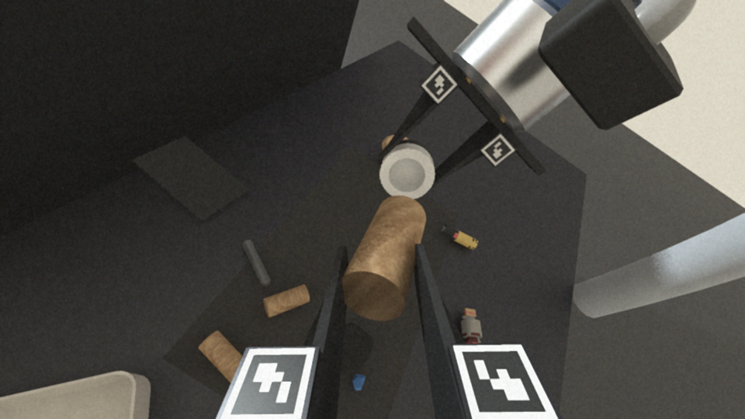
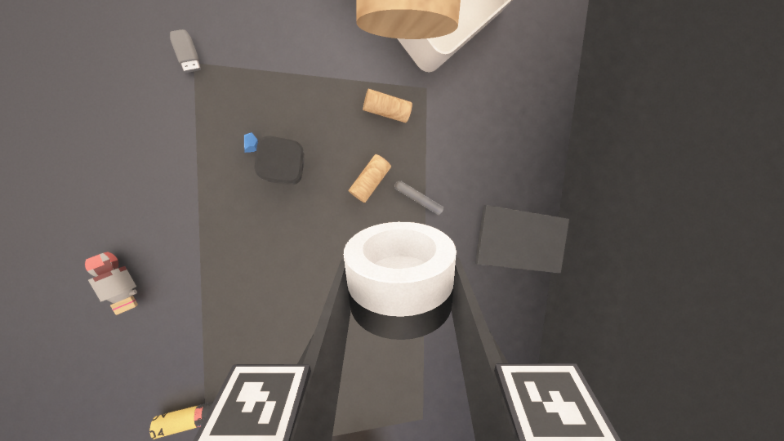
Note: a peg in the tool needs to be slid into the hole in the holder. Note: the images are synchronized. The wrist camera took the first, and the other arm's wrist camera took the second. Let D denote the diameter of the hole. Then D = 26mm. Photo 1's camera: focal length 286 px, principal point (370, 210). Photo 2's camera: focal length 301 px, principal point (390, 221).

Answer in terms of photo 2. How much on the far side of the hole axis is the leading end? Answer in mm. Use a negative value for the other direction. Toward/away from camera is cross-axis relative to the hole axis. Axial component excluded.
-3

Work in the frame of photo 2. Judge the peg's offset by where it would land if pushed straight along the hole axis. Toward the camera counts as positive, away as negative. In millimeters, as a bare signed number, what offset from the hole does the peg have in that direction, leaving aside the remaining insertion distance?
3

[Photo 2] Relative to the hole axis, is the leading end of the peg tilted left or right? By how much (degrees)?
left, 4°

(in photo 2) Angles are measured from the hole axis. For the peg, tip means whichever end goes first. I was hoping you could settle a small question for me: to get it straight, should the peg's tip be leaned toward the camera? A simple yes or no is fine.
No

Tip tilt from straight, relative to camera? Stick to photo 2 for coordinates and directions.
8° toward the camera.

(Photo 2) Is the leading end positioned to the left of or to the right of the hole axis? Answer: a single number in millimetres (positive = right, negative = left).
+3

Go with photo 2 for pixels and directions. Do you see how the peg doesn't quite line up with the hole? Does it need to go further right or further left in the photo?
It needs to go further left.
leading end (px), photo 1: (401, 216)
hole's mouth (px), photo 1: (406, 175)
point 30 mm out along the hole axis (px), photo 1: (405, 194)
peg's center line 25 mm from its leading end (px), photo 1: (390, 246)
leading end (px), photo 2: (406, 26)
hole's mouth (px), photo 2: (399, 246)
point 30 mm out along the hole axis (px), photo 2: (397, 163)
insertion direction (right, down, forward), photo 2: [0.04, 0.89, 0.46]
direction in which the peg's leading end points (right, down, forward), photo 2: [-0.04, 0.94, 0.33]
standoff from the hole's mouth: 65 mm
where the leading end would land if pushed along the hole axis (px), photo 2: (408, 250)
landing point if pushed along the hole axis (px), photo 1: (406, 170)
